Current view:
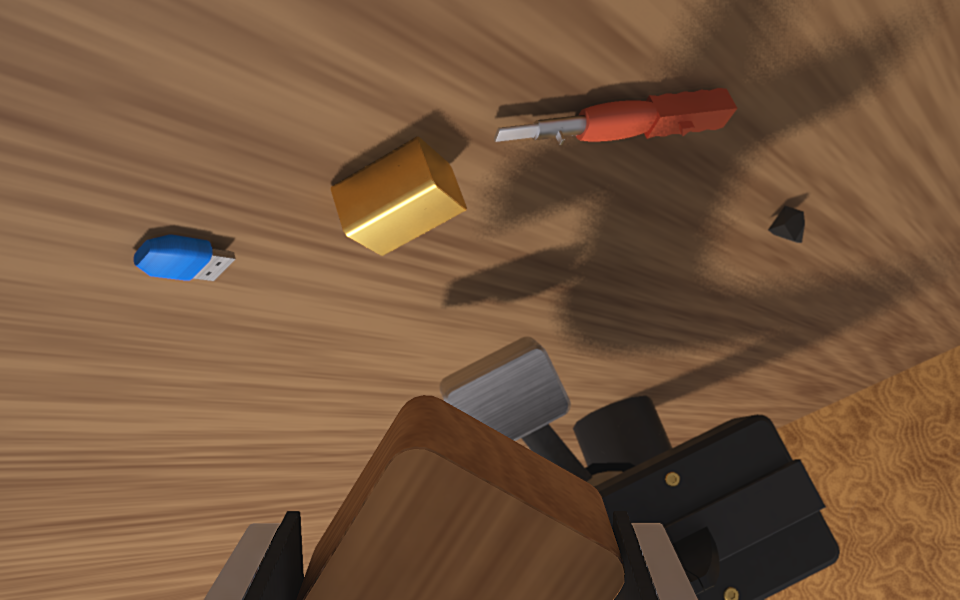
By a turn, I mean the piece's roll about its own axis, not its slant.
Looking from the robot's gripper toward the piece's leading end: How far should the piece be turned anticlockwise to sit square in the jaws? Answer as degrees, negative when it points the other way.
+31
